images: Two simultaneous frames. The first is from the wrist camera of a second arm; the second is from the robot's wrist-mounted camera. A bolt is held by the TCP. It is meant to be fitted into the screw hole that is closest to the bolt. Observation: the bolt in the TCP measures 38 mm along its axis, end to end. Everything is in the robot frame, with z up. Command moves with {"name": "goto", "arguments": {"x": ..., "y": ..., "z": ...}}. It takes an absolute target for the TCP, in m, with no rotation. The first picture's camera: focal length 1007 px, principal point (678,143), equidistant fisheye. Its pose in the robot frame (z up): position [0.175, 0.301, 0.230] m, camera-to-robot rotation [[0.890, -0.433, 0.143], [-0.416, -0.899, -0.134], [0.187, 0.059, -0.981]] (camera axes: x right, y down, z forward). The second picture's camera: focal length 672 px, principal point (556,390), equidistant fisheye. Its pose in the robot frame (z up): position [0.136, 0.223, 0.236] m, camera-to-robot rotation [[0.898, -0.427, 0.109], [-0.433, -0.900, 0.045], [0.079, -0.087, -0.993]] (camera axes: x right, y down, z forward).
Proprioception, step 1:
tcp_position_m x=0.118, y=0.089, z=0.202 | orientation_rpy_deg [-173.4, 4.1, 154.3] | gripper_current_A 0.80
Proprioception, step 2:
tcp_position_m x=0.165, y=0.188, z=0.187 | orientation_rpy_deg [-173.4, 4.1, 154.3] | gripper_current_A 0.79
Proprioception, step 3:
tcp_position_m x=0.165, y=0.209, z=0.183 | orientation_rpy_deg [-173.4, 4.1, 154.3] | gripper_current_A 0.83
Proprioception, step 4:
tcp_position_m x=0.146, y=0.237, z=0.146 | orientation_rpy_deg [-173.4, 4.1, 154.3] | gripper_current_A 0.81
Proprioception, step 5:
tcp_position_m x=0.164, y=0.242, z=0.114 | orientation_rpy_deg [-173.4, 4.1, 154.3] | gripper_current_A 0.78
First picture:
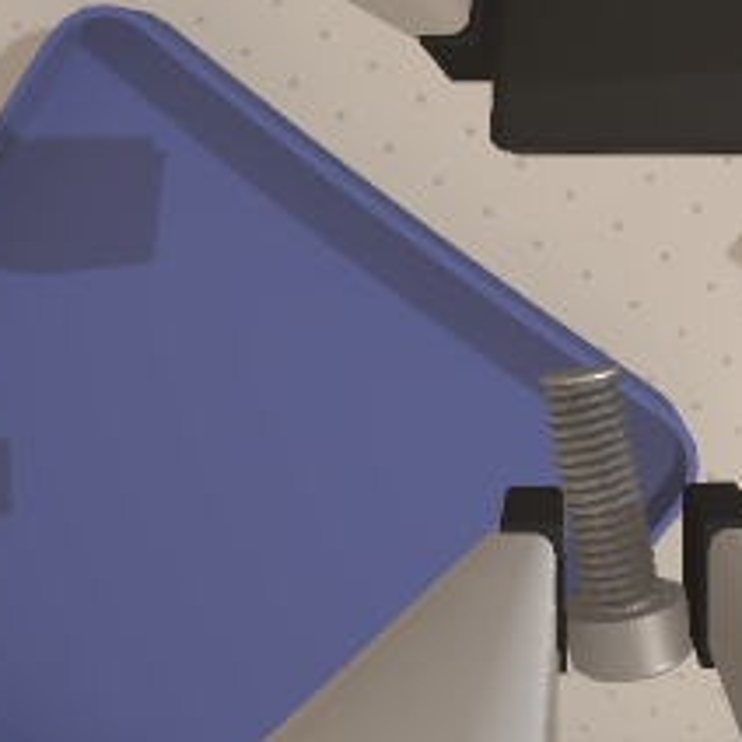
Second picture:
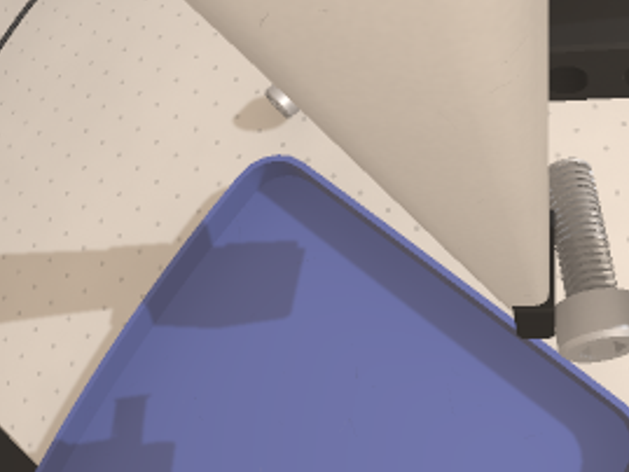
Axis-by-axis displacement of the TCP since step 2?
x=-0.001, y=0.054, z=-0.073
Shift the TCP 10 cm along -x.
{"name": "goto", "arguments": {"x": 0.064, "y": 0.242, "z": 0.114}}
